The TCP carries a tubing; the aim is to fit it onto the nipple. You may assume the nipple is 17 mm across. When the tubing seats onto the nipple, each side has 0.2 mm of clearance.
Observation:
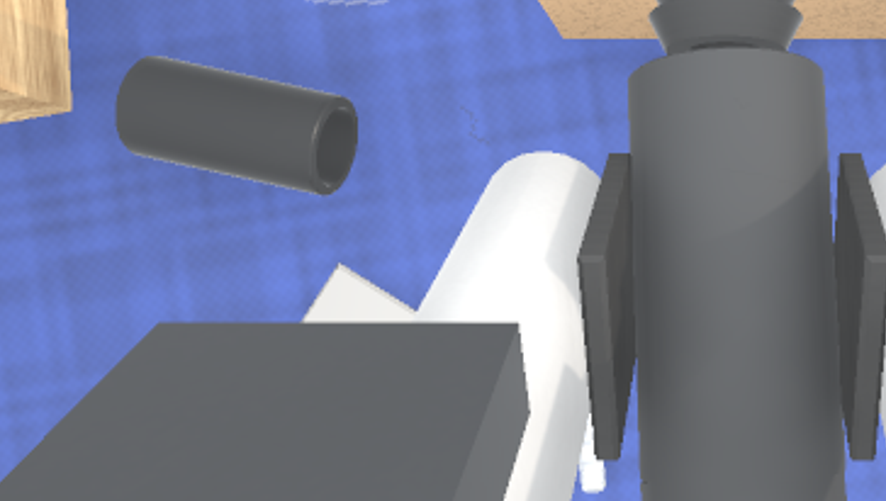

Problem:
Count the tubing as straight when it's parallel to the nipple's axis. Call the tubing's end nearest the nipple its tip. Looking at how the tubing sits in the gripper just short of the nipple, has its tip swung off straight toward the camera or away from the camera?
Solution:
Its tip has swung 4° away from the camera.
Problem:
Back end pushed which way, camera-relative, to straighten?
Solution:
Away from the camera.
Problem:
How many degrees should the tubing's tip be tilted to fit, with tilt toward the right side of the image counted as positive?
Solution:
2°
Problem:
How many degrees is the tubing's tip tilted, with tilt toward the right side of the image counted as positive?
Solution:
-2°
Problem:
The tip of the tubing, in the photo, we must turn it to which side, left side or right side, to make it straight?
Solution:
right
